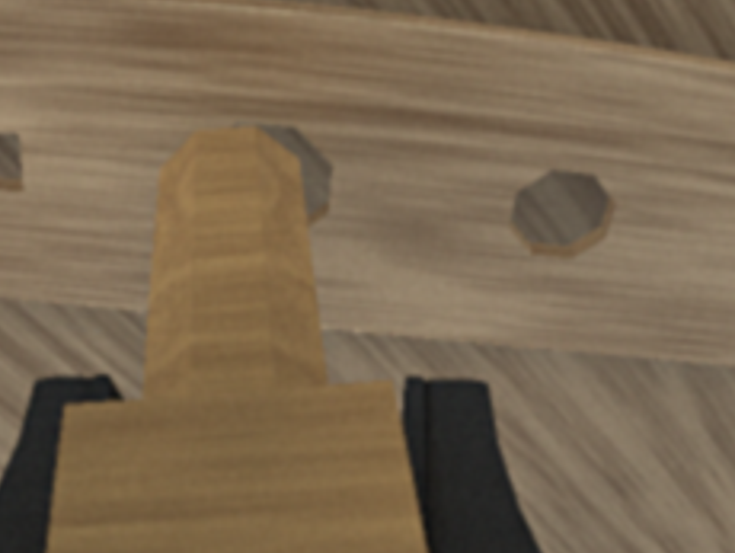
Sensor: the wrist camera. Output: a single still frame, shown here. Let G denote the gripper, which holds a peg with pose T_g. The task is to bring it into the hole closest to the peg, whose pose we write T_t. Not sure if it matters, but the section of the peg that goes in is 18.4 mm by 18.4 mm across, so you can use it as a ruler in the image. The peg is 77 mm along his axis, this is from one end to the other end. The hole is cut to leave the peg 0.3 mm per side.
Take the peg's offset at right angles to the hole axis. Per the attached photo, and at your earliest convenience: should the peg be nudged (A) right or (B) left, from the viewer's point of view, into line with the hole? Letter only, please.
A
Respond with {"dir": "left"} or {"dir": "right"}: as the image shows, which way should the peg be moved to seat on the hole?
{"dir": "right"}
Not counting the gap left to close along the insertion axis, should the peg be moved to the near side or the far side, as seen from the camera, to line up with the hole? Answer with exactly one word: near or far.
far
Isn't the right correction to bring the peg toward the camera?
No
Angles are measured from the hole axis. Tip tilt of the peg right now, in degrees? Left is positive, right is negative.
+7°
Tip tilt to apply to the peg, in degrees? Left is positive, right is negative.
-7°
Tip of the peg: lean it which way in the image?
Right
